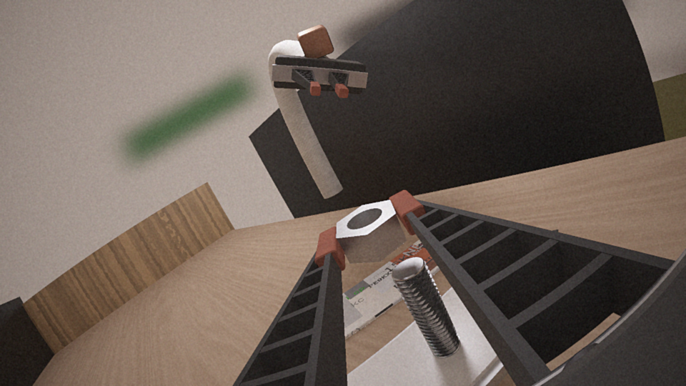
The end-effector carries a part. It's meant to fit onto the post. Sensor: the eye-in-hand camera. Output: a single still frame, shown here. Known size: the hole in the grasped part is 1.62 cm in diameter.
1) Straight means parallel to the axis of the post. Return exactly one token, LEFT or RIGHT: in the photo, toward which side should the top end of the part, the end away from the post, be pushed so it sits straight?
LEFT

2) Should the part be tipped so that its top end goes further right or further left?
left

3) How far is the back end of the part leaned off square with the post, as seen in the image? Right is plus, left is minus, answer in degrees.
3°

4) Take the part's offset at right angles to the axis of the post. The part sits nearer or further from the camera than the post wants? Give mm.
Further, 8.7 mm.

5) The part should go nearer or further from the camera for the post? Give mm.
Nearer, 8.7 mm.

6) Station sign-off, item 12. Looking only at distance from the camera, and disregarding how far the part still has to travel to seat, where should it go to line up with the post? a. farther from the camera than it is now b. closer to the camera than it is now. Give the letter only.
b

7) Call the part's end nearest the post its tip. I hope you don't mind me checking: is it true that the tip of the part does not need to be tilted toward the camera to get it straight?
No

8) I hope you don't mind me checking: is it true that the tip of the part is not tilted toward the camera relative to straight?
Yes

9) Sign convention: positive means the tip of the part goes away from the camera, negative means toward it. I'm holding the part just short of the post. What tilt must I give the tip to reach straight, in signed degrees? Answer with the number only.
-7

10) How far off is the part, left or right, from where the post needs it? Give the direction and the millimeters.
7.0 mm left

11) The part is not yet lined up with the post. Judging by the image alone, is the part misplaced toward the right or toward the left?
Toward the left

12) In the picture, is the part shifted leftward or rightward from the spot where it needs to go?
It's shifted leftward.
